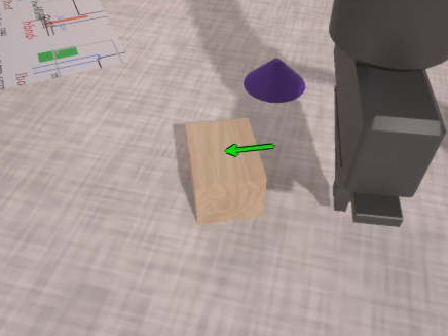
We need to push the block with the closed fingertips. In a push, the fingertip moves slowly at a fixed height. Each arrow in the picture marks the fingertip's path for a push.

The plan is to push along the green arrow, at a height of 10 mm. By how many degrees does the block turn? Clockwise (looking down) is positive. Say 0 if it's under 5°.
-29
